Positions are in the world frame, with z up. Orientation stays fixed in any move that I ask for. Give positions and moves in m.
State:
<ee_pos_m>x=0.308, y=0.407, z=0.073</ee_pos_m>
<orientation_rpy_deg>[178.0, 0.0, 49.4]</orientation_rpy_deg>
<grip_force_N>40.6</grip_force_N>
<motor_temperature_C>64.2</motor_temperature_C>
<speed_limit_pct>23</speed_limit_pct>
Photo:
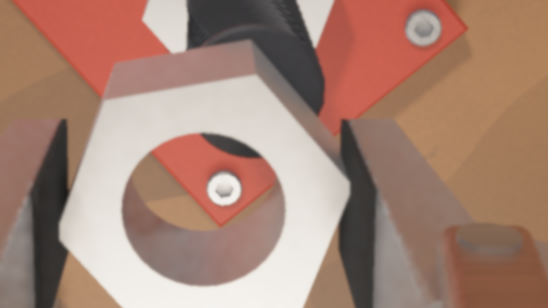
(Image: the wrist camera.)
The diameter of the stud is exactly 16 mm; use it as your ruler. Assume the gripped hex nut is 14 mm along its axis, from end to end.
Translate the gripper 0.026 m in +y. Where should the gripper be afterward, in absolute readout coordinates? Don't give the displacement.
x=0.308, y=0.433, z=0.073
